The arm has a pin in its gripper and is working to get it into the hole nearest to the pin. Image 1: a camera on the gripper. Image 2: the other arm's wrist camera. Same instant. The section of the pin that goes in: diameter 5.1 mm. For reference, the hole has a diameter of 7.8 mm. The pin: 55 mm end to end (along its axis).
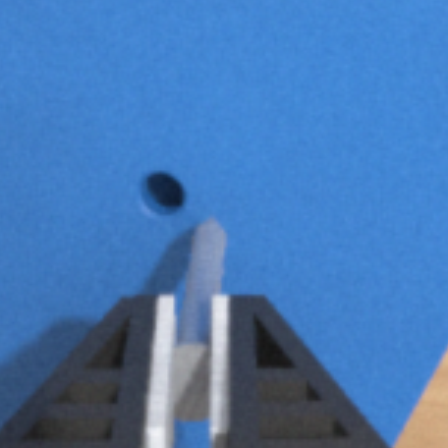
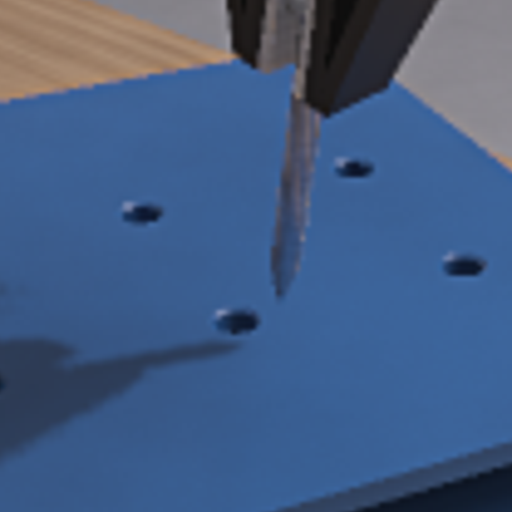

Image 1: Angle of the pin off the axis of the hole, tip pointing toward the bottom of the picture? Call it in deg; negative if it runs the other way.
0
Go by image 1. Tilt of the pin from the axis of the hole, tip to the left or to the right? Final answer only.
Left
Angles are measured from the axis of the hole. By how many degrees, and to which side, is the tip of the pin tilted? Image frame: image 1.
12° to the left
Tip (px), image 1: (212, 219)
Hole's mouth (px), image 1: (161, 195)
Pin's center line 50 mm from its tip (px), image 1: (192, 365)
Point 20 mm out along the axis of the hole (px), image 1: (124, 241)
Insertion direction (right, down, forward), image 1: [0.26, -0.35, 0.90]
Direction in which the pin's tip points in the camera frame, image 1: [0.05, -0.37, 0.93]
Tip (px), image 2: (280, 300)
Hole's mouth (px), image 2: (235, 320)
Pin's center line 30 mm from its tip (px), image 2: (300, 148)
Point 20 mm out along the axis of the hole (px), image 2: (228, 215)
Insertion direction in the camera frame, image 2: [-0.03, 0.76, 0.65]
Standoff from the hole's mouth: 8 mm
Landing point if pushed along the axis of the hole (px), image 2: (281, 341)
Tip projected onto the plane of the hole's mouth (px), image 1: (224, 201)
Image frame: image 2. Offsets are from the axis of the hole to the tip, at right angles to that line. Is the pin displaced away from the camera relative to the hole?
No
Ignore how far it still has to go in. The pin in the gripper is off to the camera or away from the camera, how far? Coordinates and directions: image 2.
To the camera, 8 mm.
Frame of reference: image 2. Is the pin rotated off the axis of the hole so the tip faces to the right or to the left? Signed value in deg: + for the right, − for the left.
-8
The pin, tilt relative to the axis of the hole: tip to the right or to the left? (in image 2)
Left
